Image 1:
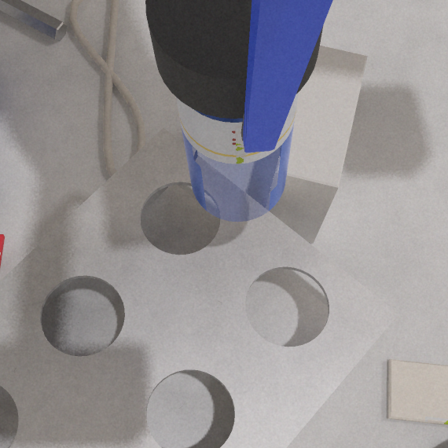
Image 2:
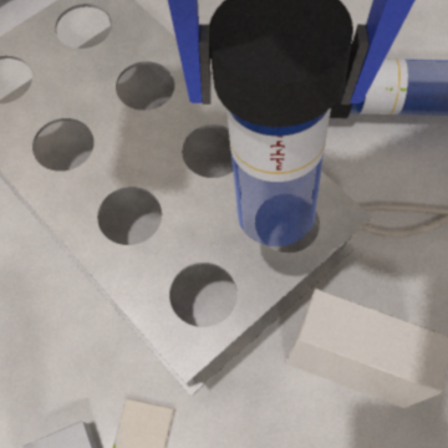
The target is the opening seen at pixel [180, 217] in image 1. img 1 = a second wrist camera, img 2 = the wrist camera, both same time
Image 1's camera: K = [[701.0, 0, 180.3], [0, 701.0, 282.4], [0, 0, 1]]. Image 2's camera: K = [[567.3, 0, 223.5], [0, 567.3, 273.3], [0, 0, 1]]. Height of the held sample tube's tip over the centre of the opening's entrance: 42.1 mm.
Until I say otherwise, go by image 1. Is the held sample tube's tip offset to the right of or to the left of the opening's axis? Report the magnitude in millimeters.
right, 17.5 mm
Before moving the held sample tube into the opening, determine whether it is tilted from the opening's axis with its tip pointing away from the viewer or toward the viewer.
away
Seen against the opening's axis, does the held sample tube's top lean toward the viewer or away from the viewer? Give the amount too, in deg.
toward, 5°
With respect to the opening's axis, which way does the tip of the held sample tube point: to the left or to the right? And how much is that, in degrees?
right, 5°
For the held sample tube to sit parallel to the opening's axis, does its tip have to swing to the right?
no
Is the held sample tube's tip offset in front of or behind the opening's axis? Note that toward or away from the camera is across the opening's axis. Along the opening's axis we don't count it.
in front
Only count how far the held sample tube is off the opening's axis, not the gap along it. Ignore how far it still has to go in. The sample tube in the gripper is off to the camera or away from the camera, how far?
To the camera, 5.9 mm.
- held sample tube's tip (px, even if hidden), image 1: (238, 178)
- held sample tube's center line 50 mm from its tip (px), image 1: (236, 88)
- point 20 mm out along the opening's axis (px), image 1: (180, 191)
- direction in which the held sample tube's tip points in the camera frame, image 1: [0.09, 0.27, 0.96]
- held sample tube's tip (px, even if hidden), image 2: (276, 213)
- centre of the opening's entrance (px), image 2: (287, 222)
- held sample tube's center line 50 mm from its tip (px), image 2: (278, 119)
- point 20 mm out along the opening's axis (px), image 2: (292, 201)
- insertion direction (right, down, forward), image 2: [0.00, 0.34, 0.94]
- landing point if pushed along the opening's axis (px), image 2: (267, 257)
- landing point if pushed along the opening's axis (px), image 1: (228, 236)
